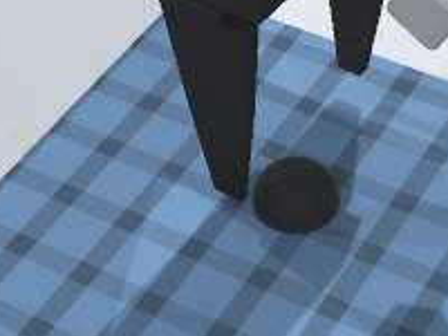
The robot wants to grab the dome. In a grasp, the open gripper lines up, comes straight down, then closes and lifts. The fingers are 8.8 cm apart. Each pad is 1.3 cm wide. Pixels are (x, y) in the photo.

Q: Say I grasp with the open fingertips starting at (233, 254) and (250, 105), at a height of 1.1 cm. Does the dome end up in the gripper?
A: No.
